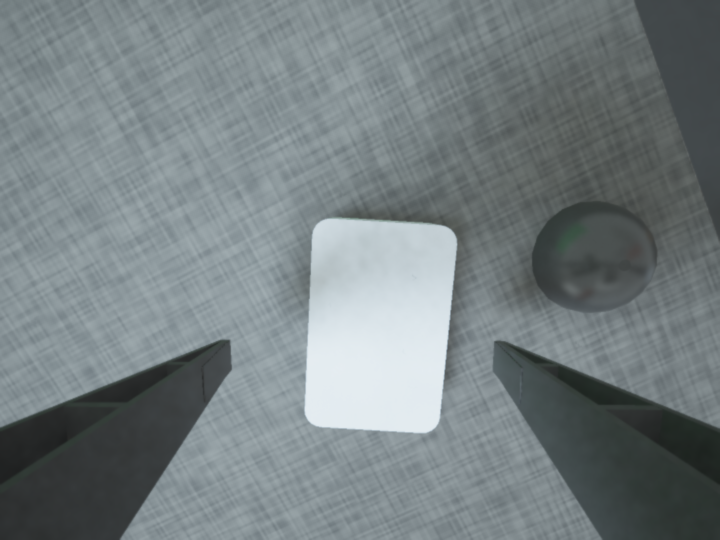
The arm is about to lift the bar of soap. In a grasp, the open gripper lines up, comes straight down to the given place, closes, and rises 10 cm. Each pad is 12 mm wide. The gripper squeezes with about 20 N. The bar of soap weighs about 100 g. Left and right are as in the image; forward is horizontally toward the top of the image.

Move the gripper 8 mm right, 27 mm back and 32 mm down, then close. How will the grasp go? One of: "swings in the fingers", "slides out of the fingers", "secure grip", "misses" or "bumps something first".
secure grip

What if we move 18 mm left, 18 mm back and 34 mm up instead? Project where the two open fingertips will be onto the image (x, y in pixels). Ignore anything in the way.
[133, 456] and [466, 458]
